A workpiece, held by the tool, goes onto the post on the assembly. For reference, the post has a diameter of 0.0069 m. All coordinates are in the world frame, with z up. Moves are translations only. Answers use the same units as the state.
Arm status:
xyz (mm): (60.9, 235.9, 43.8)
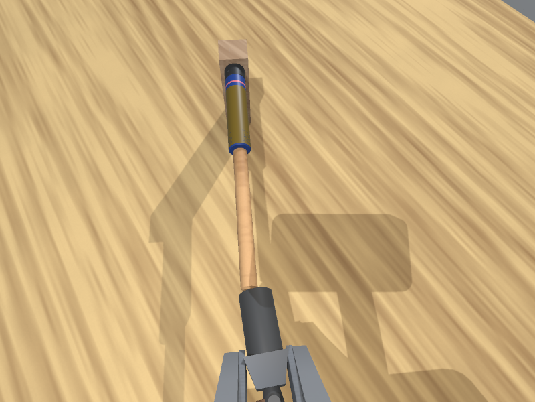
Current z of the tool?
43.8 mm
